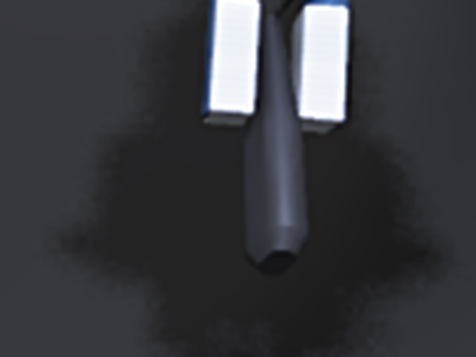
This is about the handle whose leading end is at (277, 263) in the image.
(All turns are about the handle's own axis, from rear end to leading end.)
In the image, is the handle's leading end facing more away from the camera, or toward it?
toward
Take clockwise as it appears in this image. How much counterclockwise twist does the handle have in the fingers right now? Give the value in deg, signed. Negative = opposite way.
-25.0
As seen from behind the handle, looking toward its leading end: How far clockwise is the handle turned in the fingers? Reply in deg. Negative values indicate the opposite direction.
-25.0
